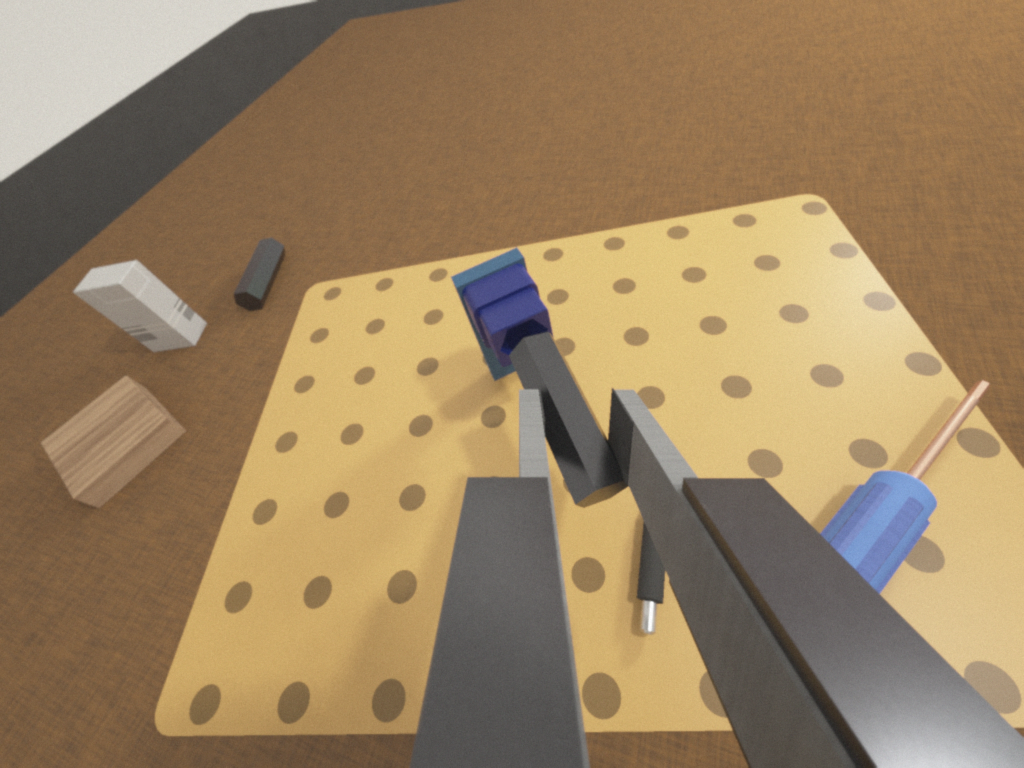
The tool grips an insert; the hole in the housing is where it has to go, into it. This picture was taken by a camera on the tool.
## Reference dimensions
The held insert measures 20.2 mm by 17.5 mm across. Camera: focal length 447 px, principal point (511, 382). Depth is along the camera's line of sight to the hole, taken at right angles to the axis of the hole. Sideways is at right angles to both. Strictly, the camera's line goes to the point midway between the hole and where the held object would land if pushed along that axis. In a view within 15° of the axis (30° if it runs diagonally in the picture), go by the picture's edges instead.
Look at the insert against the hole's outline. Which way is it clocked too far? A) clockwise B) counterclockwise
A

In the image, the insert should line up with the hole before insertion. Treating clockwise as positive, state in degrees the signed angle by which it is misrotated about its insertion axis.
+13.8°

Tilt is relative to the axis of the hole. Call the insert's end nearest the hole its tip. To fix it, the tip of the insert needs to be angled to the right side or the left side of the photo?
It needs to be angled to the left side.

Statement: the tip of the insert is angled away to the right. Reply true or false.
true

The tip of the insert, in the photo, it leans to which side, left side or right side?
right

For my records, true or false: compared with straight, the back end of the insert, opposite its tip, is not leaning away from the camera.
False

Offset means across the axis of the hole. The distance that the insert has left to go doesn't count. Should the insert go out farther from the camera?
Yes
